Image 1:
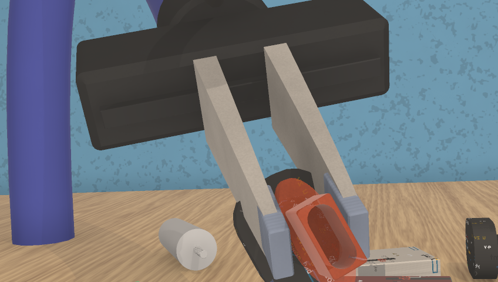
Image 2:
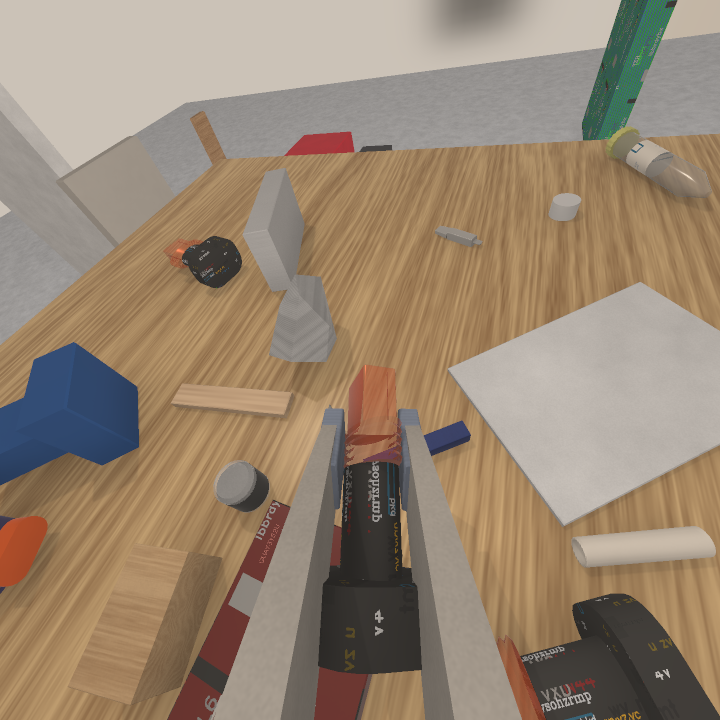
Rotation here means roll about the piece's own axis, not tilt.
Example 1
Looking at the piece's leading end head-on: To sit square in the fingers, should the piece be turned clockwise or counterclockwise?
clockwise
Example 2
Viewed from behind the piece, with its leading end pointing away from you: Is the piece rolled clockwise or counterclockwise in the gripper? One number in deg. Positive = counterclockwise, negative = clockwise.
-17
